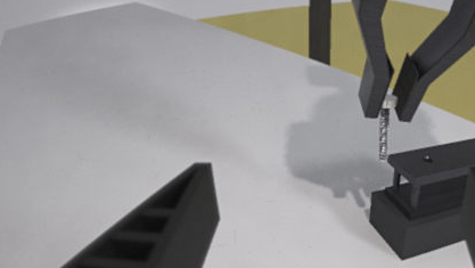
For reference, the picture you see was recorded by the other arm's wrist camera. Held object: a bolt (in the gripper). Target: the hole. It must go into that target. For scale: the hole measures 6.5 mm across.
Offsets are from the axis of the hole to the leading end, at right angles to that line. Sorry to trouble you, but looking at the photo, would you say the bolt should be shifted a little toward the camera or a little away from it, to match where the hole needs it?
away

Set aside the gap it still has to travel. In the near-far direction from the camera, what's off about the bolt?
It's too near the camera.

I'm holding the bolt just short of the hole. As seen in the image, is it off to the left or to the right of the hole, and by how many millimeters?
To the left, 29.2 mm

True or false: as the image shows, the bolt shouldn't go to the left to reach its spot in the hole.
True
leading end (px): (382, 159)
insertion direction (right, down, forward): [-0.02, 0.88, 0.48]
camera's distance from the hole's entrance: 29.3 cm
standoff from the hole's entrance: 2.8 mm
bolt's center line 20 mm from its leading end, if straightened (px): (385, 131)
